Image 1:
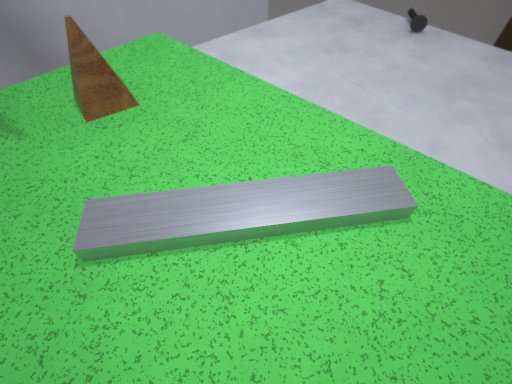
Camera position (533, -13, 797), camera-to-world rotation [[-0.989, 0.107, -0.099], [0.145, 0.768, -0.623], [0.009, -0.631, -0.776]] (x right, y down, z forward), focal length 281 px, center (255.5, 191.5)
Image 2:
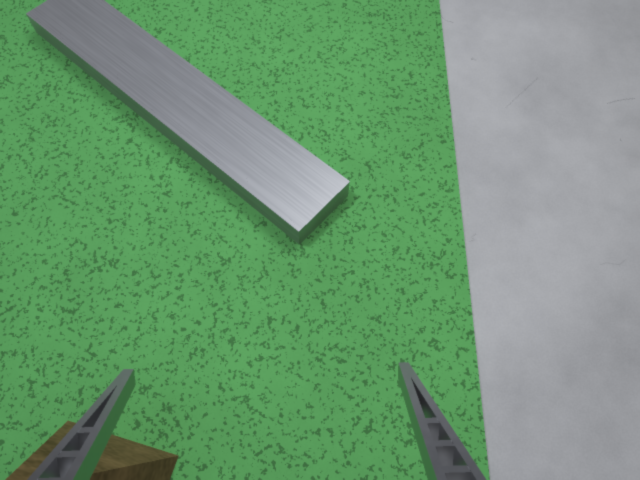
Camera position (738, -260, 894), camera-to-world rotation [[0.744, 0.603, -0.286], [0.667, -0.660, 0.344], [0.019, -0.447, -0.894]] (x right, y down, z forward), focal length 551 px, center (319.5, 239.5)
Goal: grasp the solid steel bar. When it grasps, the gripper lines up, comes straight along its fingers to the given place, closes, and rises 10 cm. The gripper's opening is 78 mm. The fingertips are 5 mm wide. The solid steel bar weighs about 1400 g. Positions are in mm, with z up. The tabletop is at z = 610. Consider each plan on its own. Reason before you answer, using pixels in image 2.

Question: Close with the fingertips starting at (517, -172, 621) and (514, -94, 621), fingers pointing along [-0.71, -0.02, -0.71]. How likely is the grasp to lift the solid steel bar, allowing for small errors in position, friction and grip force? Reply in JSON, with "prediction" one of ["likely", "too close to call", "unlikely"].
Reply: Open fingertips: (139, 127) and (228, 56)
Their height above the table: 11 mm
Way in: clear.
The fingers overlap it by 11 mm from their tips.
Width at the pads: 43 mm
Once gripped, the pads press on it head-on.
Weight: about 1400 g
Center of mass: (177, 99)
The pads can hold that.
Answer: {"prediction": "likely"}

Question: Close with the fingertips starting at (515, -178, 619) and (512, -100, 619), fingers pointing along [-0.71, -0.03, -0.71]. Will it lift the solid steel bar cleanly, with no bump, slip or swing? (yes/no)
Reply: Open fingertips: (131, 132) and (219, 59)
Their height above the table: 9 mm
Way in: clear.
The fingers overlap it by 13 mm from their tips.
Width at the pads: 43 mm
Once gripped, the pads press on it head-on.
Weight: about 1400 g
Center of mass: (177, 99)
The pads can hold that.
Answer: yes

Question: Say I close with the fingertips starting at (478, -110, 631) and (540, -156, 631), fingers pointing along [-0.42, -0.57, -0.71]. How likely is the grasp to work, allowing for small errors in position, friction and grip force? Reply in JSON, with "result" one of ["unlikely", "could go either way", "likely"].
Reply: Open fingertips: (170, 29) and (180, 122)
Their height above the table: 21 mm
Way in: clear.
Between the pads: nothing. They close 3 mm to the side of it.
Answer: {"result": "unlikely"}

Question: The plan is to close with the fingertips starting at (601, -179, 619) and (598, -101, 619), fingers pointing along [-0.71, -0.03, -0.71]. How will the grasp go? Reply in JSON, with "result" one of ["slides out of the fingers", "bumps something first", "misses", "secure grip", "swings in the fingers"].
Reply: Open fingertips: (226, 216) and (314, 132)
Their height above the table: 9 mm
Way in: clear.
The fingers overlap it by 13 mm from their tips.
Width at the pads: 43 mm
Once gripped, the pads press on it head-on.
Weight: about 1400 g
Center of mass: (177, 99)
That's more twist than the pads can resist.
Answer: {"result": "swings in the fingers"}

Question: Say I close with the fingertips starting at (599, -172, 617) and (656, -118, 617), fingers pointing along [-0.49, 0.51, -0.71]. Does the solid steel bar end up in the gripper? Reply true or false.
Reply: Open fingertips: (233, 208) and (368, 206)
Their height above the table: 7 mm
Way in: clear.
The fingers overlap it by 16 mm from their tips.
They meet a corner or a slope.
That's too steep for friction to hold.
Answer: false

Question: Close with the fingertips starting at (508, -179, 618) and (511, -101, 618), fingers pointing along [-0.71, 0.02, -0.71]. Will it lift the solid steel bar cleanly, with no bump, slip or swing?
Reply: Open fingertips: (122, 129) and (216, 61)
Their height above the table: 8 mm
Way in: clear.
The fingers overlap it by 14 mm from their tips.
Width at the pads: 43 mm
Once gripped, the pads press on it head-on.
Weight: about 1400 g
Center of mass: (177, 99)
The pads can hold that.
Answer: Yes
